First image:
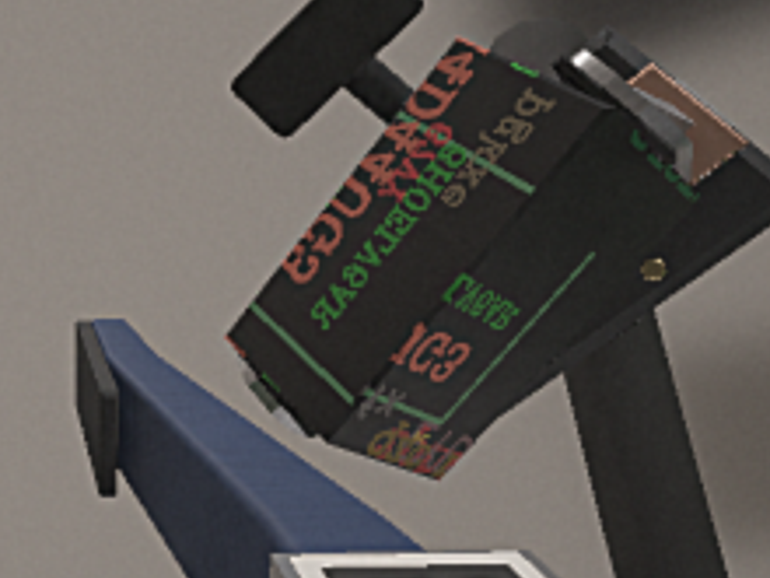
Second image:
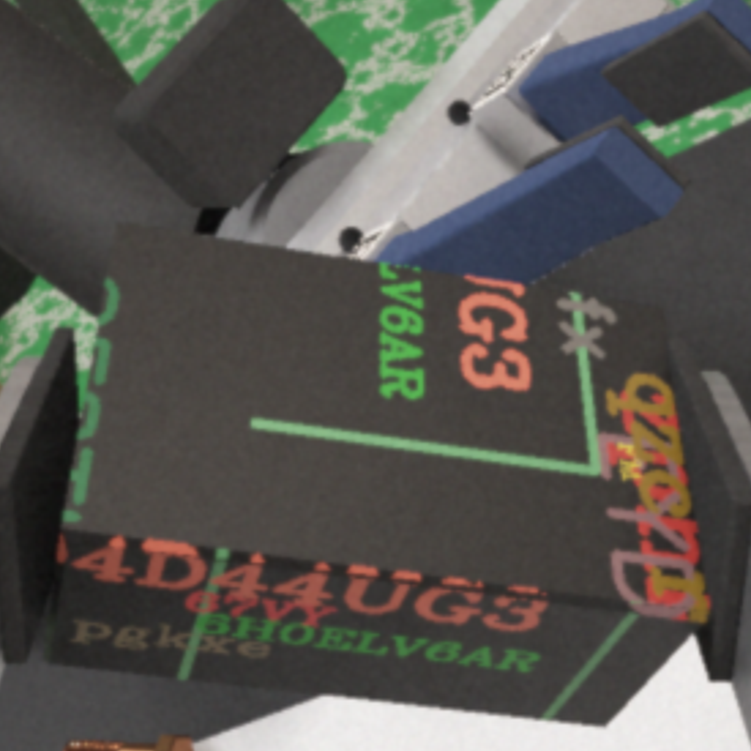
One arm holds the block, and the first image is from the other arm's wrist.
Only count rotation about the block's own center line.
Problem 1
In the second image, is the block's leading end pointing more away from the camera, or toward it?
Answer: Away

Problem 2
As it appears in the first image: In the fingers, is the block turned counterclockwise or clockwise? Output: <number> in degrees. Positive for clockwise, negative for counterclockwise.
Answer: -12

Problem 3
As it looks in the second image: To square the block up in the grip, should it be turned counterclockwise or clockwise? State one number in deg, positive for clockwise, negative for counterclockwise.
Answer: -12

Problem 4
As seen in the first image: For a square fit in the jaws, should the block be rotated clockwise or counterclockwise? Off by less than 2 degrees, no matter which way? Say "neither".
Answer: Clockwise

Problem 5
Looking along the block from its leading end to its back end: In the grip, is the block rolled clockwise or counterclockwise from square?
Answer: Counterclockwise

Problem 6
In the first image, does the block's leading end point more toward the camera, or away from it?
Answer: Toward
